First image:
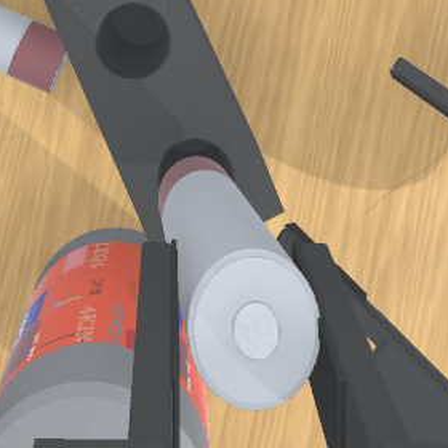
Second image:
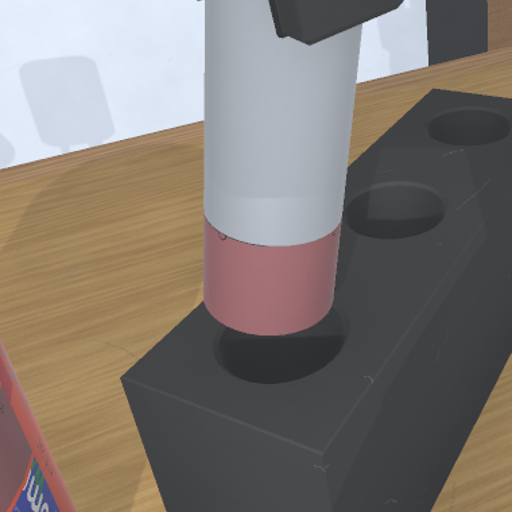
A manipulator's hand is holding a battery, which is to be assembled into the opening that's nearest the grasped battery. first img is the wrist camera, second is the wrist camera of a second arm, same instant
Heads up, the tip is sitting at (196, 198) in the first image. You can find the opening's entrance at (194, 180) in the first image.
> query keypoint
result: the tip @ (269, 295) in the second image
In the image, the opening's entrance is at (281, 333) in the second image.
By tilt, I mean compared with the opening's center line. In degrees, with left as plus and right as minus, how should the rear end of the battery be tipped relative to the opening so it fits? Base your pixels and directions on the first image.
+6°
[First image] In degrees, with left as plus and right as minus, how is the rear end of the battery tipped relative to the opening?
-6°
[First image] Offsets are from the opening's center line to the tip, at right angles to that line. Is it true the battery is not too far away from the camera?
No
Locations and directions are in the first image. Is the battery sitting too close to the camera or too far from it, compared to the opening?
Too far
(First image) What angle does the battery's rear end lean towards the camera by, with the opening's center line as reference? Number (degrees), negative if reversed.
10
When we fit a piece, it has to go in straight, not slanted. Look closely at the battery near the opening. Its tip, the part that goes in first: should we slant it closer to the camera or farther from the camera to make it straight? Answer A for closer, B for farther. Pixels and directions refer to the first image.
A
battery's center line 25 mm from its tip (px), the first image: (210, 229)
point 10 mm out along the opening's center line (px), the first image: (196, 196)
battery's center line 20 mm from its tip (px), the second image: (275, 189)
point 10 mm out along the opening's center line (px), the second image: (273, 287)
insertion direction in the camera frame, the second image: [0.07, 0.86, 0.51]
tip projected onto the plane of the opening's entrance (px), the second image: (277, 336)
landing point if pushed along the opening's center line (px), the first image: (195, 183)
